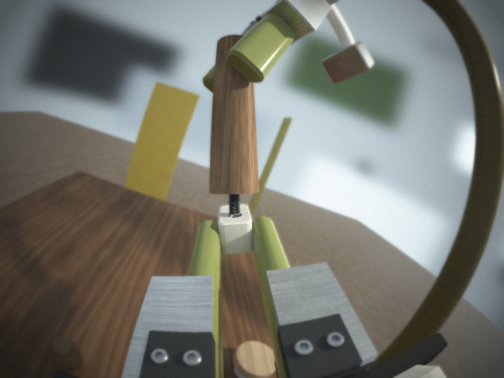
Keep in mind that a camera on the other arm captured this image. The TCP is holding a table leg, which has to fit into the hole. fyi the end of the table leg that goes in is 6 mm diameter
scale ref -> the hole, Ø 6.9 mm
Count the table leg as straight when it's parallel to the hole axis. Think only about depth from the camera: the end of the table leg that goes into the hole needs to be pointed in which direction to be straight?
Away from the camera
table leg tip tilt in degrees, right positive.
-3
